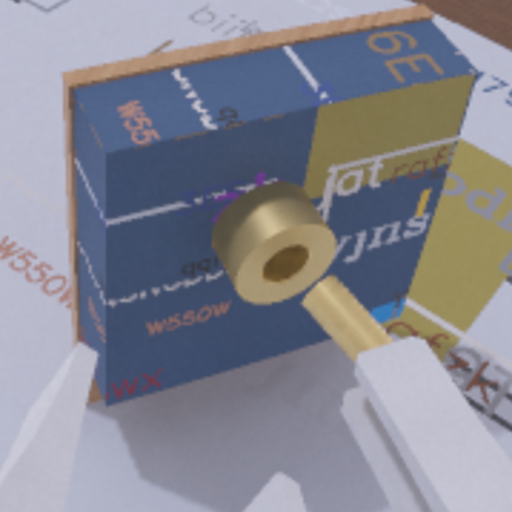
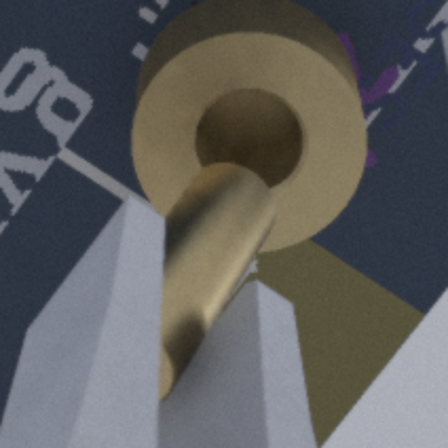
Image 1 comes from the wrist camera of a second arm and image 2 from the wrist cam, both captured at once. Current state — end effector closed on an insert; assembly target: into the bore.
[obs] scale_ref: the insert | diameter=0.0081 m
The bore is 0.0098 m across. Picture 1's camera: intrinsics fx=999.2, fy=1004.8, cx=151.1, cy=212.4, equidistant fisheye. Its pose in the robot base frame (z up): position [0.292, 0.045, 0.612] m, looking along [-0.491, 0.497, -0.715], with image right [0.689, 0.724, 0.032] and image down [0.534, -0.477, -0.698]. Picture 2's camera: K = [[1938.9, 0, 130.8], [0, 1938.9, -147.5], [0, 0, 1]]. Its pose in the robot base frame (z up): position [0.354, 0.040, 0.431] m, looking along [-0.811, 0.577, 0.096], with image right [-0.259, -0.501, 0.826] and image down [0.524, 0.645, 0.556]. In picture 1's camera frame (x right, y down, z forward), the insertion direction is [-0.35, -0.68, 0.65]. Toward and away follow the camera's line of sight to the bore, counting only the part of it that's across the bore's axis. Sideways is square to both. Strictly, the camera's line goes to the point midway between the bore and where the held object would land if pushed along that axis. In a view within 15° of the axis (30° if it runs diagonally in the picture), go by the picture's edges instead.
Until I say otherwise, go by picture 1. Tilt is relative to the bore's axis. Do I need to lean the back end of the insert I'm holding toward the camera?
Yes.
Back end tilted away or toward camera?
away
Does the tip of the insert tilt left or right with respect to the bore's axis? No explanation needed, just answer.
Left
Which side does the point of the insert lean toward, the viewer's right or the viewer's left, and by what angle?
The viewer's left, 10°
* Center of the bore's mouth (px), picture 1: (286, 265)
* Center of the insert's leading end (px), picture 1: (318, 289)
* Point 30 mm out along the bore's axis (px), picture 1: (360, 388)
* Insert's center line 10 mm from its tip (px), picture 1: (353, 329)
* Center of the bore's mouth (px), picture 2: (248, 144)
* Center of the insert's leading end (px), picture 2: (232, 204)
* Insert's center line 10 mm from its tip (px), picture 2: (192, 264)
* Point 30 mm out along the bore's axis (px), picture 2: (255, 293)
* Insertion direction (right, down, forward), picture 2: [0.04, -0.23, 0.97]
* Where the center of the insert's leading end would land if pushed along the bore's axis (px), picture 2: (231, 170)
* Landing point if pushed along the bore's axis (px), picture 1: (300, 260)
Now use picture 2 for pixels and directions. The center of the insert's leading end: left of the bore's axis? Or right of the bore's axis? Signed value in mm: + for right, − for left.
-1.7
